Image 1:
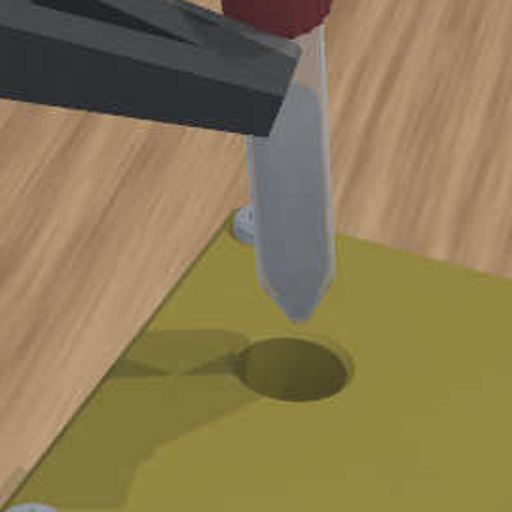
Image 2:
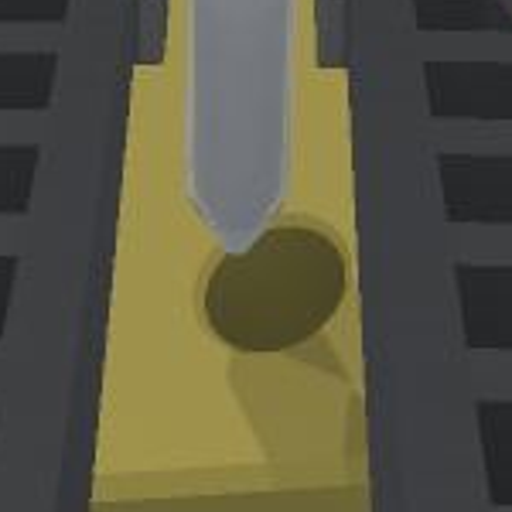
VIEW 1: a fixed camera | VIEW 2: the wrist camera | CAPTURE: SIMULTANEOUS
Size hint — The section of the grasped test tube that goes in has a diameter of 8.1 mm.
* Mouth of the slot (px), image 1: (291, 363)
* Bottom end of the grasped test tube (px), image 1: (299, 317)
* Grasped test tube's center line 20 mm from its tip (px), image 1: (290, 188)
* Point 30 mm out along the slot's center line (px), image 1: (320, 118)
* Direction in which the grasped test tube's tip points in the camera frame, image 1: [0.09, 0.62, 0.78]
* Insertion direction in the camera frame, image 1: [-0.06, 0.81, 0.59]
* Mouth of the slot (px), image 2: (272, 281)
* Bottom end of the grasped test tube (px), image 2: (236, 244)
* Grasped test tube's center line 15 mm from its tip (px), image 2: (239, 123)
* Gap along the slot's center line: 5.0 mm
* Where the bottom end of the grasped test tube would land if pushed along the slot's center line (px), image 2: (253, 284)
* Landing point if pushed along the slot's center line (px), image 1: (295, 355)
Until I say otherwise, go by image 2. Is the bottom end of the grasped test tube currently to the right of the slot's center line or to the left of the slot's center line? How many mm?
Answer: Left, 1.5 mm
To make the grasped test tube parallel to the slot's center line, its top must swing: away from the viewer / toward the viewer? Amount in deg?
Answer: Away, 10°
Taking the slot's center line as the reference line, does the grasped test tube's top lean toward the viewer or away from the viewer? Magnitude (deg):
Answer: Toward, 10°
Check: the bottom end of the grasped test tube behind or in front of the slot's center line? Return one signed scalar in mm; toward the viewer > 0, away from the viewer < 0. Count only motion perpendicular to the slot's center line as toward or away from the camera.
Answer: -0.5
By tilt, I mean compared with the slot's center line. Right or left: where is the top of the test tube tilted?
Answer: right
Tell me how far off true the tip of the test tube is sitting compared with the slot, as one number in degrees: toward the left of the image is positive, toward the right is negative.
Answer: 15°
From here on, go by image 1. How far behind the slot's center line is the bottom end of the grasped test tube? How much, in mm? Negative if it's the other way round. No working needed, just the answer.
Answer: 1.6
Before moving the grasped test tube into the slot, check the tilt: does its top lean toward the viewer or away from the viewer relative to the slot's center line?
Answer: Toward
